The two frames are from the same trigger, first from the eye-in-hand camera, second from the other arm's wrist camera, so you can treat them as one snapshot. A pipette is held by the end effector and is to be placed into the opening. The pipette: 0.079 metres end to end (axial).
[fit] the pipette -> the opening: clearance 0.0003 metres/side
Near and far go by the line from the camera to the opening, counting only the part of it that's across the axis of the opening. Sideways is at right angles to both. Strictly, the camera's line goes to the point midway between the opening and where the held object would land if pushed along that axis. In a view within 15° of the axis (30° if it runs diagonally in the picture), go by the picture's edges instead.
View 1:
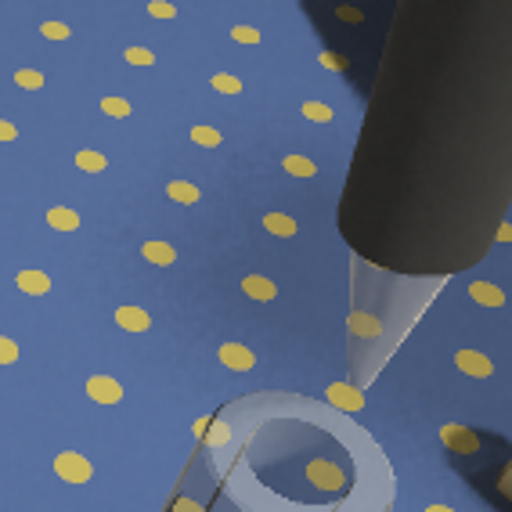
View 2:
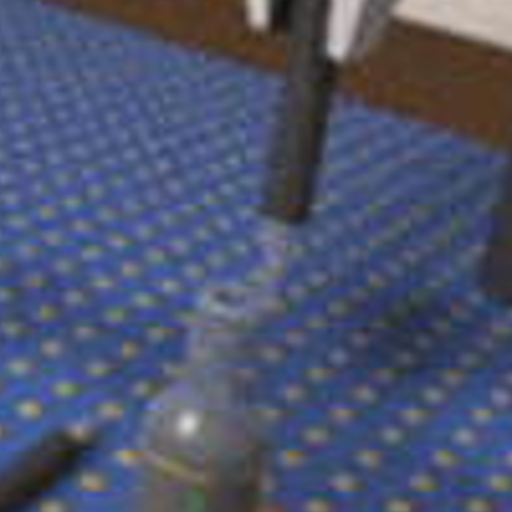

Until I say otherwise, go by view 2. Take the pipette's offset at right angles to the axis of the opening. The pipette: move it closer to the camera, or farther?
Farther
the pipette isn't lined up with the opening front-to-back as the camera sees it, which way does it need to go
back, away from the camera
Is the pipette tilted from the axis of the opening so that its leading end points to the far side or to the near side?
near side
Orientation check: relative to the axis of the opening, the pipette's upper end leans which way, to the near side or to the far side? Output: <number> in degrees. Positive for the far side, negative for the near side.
10
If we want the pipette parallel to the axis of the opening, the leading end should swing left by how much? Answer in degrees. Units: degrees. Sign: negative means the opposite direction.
1
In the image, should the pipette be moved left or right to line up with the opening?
Left
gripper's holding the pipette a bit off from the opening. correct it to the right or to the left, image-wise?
to the left
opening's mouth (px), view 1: (299, 460)
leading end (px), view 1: (357, 384)
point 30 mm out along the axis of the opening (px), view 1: (468, 198)
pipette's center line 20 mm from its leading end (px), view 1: (414, 221)
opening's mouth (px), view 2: (233, 297)
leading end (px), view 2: (267, 310)
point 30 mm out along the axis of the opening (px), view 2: (259, 160)
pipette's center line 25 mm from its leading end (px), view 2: (289, 189)
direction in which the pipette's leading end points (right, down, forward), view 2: [-0.16, 0.97, 0.19]
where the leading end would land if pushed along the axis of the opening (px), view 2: (266, 316)
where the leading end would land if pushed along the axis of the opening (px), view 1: (350, 393)
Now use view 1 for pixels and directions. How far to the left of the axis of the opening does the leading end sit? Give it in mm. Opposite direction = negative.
-0.5
